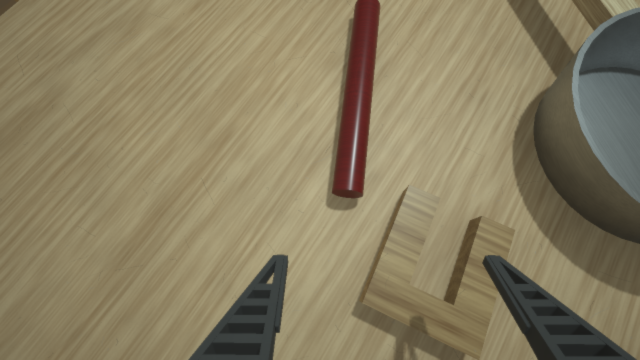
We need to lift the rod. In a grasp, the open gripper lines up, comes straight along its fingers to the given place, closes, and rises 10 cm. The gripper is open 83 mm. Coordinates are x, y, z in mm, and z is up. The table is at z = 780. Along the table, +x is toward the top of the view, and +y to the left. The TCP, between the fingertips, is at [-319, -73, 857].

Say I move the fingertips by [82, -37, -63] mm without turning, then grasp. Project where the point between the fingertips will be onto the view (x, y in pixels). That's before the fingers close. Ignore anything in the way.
[413, 142]

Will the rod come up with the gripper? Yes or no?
No

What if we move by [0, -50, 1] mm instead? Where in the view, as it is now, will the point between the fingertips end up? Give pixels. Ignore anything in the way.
[505, 258]

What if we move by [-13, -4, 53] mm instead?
[445, 301]

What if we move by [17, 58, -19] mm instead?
[259, 226]

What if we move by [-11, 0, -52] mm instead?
[368, 284]

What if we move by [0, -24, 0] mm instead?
[442, 258]

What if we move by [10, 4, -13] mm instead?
[370, 238]

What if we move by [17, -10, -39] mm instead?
[387, 231]
